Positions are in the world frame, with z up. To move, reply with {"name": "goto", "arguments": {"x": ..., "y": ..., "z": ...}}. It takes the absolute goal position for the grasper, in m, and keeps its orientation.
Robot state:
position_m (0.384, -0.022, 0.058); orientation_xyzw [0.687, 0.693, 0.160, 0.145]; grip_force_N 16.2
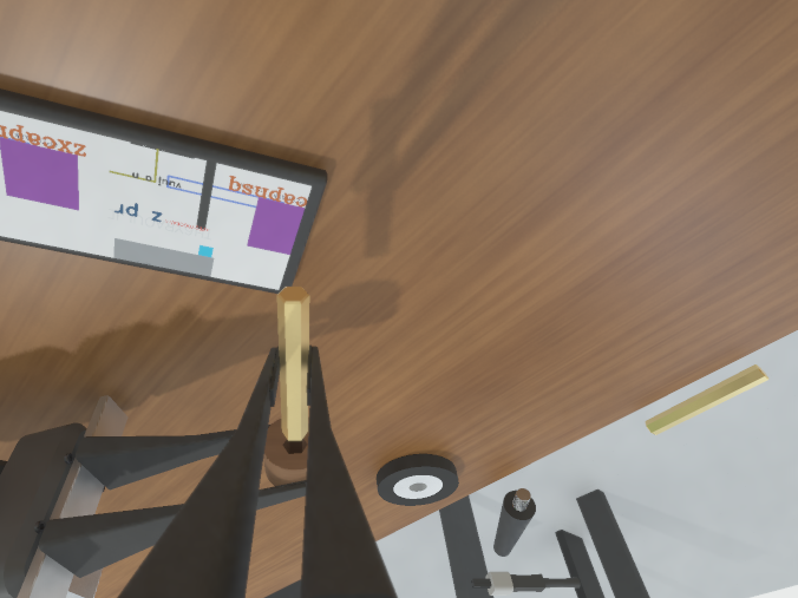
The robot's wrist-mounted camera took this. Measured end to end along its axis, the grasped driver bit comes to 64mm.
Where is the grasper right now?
(0.384, -0.022, 0.058)

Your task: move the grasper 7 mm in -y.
{"name": "goto", "arguments": {"x": 0.384, "y": -0.029, "z": 0.058}}
